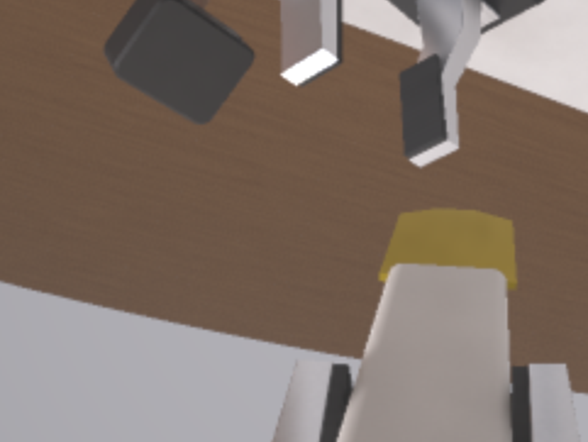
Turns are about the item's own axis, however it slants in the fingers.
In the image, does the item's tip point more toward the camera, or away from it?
Away
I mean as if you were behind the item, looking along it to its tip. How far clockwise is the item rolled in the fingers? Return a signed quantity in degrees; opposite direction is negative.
+4
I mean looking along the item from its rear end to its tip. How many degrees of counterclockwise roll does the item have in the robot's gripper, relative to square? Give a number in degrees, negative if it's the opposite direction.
-4
